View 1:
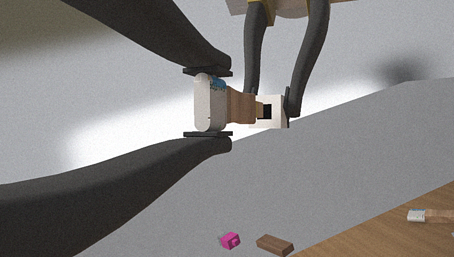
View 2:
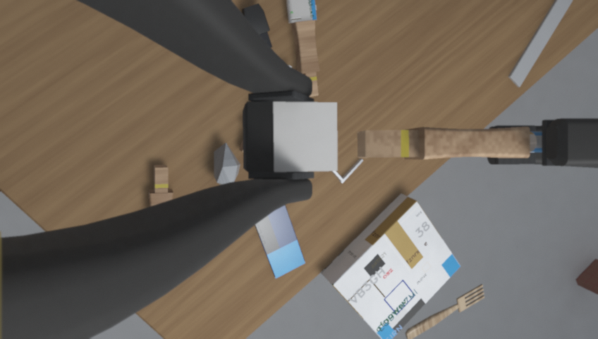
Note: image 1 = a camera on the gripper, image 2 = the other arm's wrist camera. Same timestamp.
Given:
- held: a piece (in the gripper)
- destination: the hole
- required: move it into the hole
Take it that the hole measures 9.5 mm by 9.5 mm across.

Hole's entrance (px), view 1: (264, 111)
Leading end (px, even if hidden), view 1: (256, 110)
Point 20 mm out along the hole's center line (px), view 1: (255, 110)
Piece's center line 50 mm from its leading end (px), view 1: (226, 105)
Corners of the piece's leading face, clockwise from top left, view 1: (249, 103), (262, 103), (262, 117), (249, 117)
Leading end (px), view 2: (361, 144)
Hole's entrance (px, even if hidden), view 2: (329, 138)
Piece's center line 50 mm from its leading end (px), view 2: (492, 143)
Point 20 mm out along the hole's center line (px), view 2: (384, 138)
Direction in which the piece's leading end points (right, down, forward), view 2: [-0.99, 0.02, -0.17]
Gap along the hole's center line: 11.3 mm
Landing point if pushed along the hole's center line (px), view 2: (329, 144)
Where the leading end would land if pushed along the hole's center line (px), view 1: (261, 111)
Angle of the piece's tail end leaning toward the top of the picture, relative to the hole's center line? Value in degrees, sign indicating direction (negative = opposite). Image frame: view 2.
0.2
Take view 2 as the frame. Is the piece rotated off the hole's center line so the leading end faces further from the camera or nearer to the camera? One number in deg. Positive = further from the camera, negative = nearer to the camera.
0.0
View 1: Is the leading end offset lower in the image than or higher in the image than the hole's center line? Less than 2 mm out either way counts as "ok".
ok
